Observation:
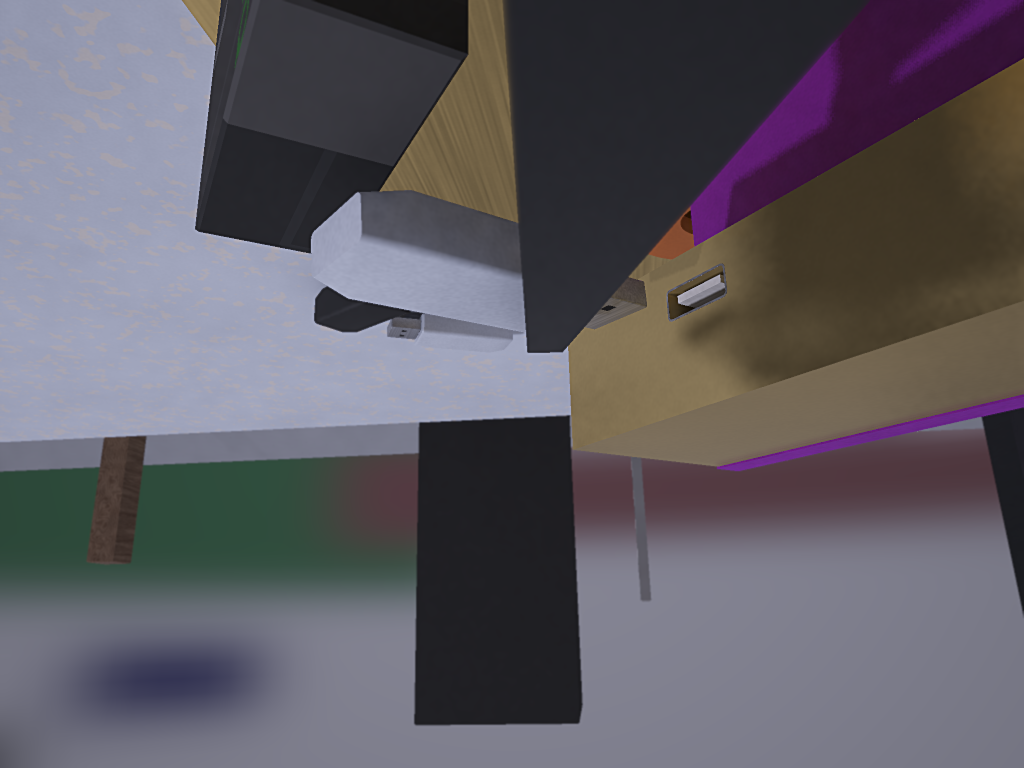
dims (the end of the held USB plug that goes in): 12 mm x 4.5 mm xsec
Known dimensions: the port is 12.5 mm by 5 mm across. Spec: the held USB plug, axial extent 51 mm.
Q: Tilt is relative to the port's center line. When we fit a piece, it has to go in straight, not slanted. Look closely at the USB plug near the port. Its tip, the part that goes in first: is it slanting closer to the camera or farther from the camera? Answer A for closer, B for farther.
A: B

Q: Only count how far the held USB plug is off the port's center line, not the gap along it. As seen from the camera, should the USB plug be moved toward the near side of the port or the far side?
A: near

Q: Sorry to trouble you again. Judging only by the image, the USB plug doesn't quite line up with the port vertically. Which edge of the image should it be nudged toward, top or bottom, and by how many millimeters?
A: Top, 5.0 mm

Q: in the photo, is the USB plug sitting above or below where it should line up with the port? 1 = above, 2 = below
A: 2

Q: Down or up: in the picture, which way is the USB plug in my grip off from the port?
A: down
